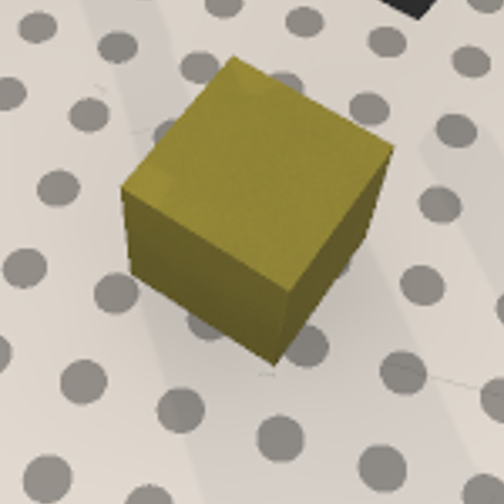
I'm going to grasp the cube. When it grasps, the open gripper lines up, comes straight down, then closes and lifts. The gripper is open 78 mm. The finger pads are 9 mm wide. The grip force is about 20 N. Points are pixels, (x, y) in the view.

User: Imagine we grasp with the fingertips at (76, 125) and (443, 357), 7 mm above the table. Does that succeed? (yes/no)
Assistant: yes
